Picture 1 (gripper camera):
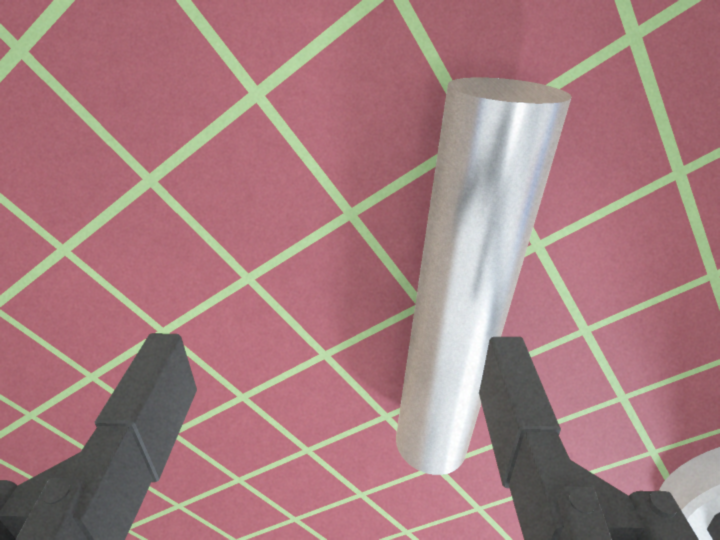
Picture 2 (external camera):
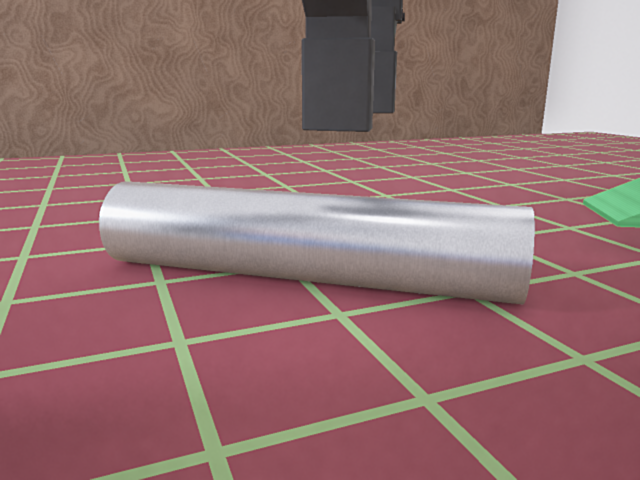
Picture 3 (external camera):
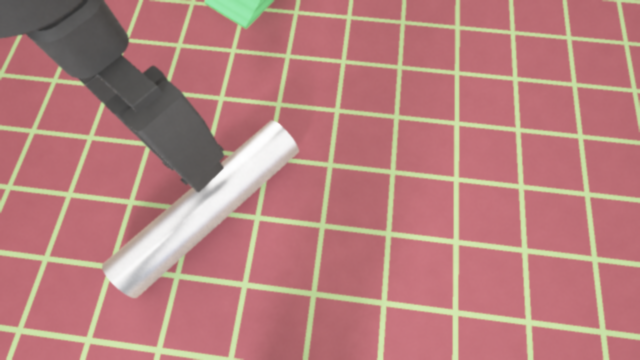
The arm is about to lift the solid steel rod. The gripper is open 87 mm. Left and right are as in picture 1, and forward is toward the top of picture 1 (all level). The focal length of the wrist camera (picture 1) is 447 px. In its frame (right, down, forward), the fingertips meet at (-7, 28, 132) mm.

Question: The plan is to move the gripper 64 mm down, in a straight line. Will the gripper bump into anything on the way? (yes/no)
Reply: yes
